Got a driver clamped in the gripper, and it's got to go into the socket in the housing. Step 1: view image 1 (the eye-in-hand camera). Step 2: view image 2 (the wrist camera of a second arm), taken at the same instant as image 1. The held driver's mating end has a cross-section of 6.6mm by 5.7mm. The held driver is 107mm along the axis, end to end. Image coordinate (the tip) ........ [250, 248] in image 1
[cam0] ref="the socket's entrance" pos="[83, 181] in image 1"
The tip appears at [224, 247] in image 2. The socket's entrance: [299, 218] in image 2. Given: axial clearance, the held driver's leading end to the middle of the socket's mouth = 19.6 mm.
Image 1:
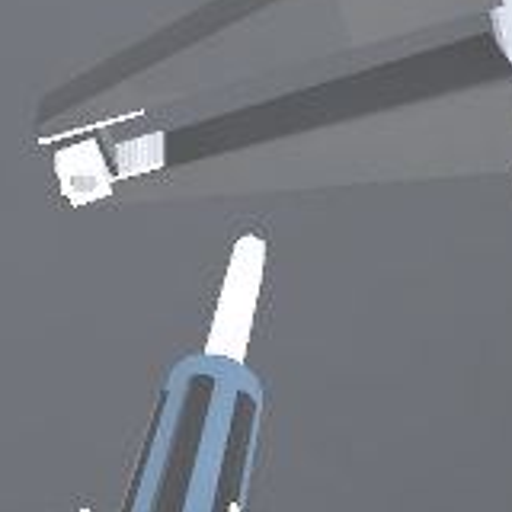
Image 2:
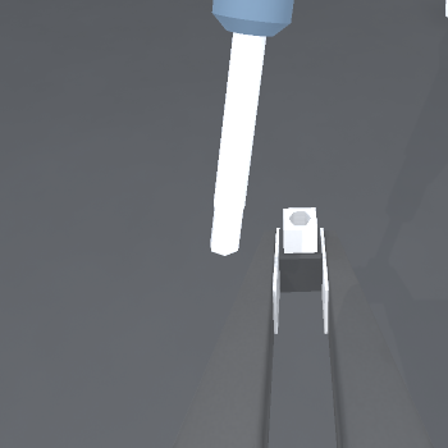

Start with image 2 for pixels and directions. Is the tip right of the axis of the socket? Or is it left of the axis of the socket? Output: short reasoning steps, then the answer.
Tip at [224, 247], socket at [299, 218]
Gap along the axis ≈ 19.6 mm
Pushed straight in, it lands at [230, 311]
Its miss has a component of 72.7 px left
Scale that way ≈ 3.76 px/mm
Offset = 72.7 / 3.76 = 19.3 mm
Final answer: left

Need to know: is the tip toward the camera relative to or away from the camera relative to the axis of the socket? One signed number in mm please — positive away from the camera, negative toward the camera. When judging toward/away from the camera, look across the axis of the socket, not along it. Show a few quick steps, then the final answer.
Image 2: tip at [224, 247], socket at [299, 218]
Image 1: tip at [250, 248], socket at [83, 181]
Let g be the gap along the axis, d the offset away from image 2's camera, and s the offset to the right in image 2
s ≈ -19.3 mm
In image 2 it looks -5.9 mm out along the axis: 0.74 g + 0.67 d + 0.06 s = -5.9
In image 1 it looks 34.0 mm across the axis (right is positive): -0.91 d - 0.42 s = 34.0
Solving: g = 19.4 mm, d = -28.5 mm
Final answer: -28.5

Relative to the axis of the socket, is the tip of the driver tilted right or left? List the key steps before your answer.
Tip at [224, 247]
30 mm back along its center line: [240, 115]
If it were straight, that would be at [212, 128]
The difference has a component of 25.7 px right
At about 5.11 px/mm, that's 25.7 / 5.11 = 5.0 mm
Its tail end leans asin(5.0 / 30) = 10° that way, so its tip points left
Final answer: left

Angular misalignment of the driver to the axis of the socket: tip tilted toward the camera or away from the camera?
toward

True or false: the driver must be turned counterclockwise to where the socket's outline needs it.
True
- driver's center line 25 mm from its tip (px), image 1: [234, 312]
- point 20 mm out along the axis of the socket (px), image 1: [84, 229]
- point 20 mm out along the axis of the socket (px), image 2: [299, 162]
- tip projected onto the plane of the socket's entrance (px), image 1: [237, 200]

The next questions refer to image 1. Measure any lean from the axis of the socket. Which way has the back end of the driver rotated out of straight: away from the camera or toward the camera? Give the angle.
Toward the camera, 6°

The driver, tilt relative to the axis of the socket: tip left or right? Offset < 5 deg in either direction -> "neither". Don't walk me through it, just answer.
right
